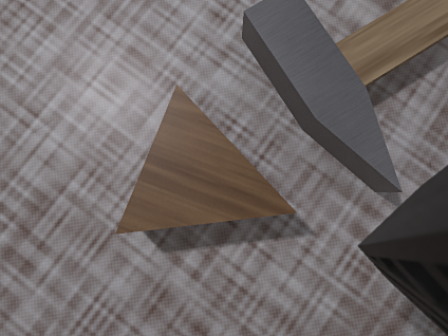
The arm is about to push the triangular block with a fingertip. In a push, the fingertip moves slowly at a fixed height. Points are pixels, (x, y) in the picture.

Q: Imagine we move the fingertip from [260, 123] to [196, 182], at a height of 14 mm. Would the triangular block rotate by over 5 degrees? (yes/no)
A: no
